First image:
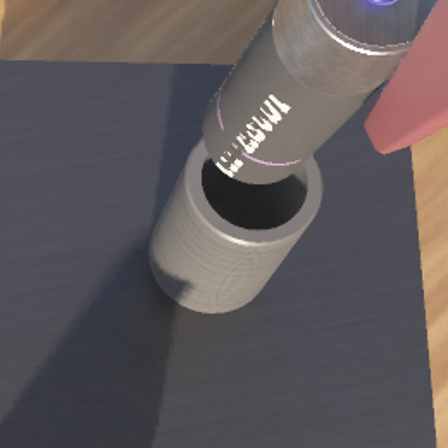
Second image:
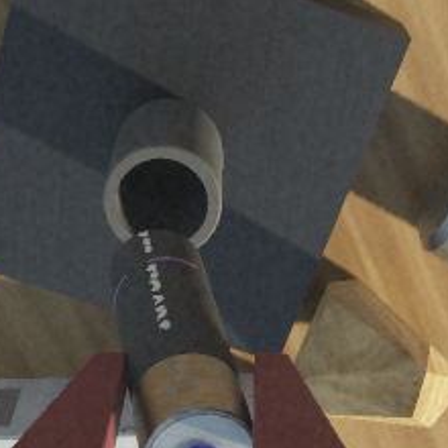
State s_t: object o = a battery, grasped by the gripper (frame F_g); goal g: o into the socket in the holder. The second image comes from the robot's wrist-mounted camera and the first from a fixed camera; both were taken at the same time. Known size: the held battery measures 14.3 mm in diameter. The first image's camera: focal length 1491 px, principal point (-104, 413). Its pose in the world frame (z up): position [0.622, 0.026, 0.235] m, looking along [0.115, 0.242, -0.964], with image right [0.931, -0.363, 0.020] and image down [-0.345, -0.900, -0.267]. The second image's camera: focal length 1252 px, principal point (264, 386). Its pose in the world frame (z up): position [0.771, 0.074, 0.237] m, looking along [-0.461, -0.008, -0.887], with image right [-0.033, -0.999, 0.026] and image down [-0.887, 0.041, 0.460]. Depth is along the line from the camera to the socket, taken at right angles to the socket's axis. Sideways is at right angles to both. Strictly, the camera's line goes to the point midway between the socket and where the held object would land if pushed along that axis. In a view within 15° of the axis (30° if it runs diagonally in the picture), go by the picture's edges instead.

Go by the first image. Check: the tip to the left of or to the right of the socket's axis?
Left
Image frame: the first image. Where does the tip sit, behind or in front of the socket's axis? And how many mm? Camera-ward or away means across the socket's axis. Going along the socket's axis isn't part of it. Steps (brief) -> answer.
The first image: tip at (257, 130), socket at (254, 180)
The second image: tip at (156, 271), socket at (161, 203)
Let g be the gap along the axis, d the offset away from the first image's camera, and s the offset to the right in the first image
s ≈ -3.0 mm
In the first image it looks 5.6 mm out along the axis: 0.47 g + 0.88 d + 0.01 s = 5.6
In the second image it looks 10.3 mm out along the axis: 0.33 g - 0.61 d - 0.72 s = 10.3
Solving: g = 18.4 mm, d = -3.4 mm
Answer: 3.4 mm in front
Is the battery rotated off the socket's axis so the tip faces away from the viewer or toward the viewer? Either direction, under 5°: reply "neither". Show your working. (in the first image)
Tip at (257, 130)
30 mm back along its center line: (322, 51)
If it were straight, that would be at (326, 7)
The difference has a component of 38.8 px toward the viewer
At about 8.09 px/mm, that's 38.8 / 8.09 = 4.8 mm
Its tail end leans asin(4.8 / 30) = 9° that way, so its tip points away from the viewer
Answer: Away
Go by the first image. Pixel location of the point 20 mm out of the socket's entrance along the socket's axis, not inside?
(293, 115)
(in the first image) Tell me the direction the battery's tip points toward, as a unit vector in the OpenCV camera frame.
[0.01, 0.10, 1.00]
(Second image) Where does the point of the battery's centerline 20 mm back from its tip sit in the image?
(171, 336)
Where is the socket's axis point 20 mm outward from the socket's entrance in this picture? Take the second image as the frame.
(155, 247)
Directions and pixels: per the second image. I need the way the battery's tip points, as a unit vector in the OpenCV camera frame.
[-0.18, -0.52, 0.83]
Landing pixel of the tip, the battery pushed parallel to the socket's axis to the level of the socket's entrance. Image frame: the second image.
(162, 229)
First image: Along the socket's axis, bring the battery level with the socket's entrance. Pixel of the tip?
(224, 189)
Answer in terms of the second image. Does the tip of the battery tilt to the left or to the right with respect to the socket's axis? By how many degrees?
9° left
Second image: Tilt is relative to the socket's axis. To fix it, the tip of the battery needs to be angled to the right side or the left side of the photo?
It needs to be angled to the right side.
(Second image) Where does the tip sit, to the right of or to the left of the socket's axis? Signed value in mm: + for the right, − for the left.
0.6
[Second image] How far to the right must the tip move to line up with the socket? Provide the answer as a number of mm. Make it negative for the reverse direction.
-0.6
